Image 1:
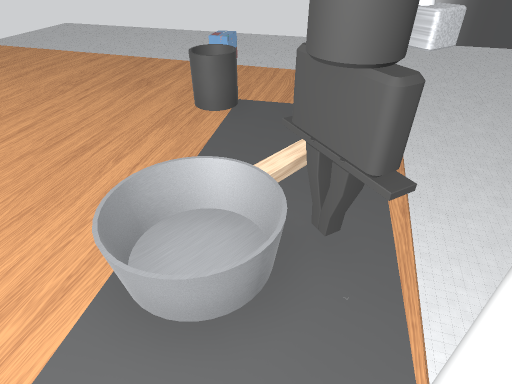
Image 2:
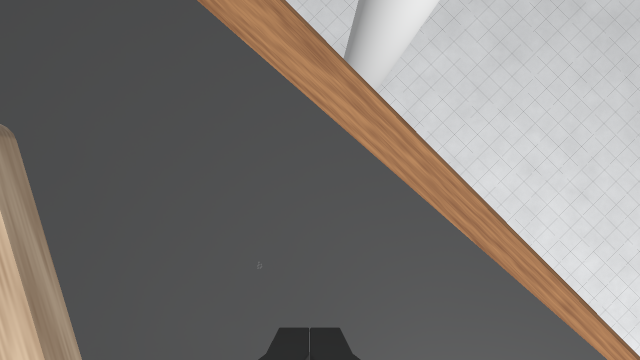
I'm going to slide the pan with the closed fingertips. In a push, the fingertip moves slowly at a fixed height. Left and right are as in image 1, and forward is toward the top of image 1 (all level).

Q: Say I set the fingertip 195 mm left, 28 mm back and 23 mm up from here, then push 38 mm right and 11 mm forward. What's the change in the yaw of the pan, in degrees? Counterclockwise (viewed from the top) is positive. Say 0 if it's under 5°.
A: 0
